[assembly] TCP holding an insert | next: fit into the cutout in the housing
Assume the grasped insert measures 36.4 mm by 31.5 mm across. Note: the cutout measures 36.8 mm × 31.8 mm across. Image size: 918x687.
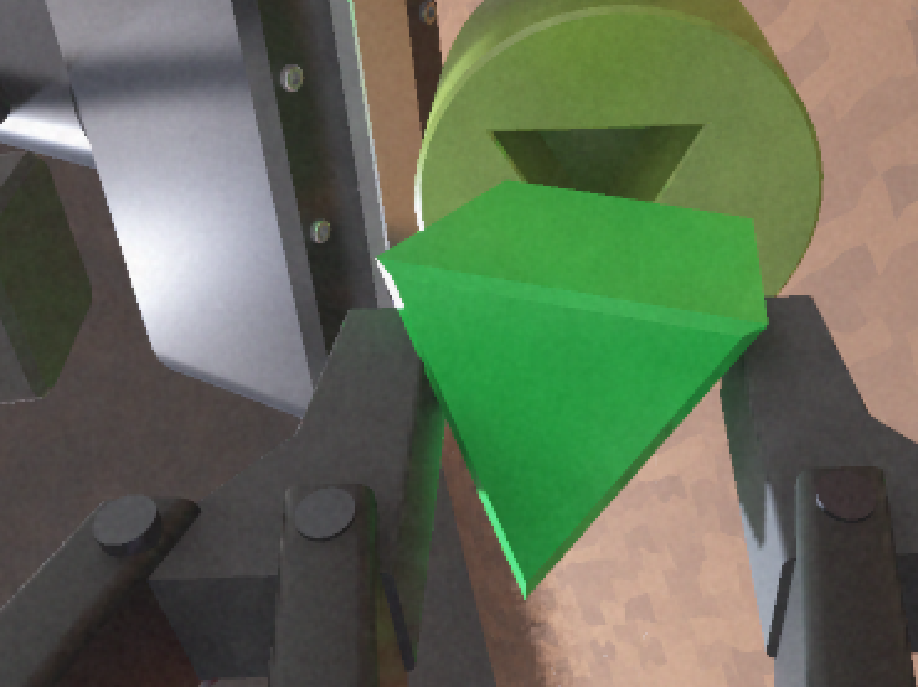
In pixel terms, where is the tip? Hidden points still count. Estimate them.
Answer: [618, 266]

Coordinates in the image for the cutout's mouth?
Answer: [599, 184]

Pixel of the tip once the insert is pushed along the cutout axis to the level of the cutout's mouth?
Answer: [607, 173]

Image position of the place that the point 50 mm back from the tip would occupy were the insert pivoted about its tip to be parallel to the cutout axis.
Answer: [647, 520]

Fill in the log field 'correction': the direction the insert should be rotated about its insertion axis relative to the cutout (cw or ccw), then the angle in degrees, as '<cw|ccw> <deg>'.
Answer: ccw 8.0

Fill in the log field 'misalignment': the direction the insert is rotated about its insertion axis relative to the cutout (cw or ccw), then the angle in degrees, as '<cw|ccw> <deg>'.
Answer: cw 8.0

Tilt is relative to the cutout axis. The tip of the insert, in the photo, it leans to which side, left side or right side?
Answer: right

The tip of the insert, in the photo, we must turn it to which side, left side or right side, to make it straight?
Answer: left

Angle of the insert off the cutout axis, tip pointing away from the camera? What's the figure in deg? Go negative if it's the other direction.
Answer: 20.2

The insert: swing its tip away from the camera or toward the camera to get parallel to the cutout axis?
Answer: toward

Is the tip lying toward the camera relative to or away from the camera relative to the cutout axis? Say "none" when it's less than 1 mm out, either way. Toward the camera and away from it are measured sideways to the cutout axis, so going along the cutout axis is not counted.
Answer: toward

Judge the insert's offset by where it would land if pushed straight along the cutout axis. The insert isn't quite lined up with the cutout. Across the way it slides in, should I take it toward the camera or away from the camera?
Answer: away
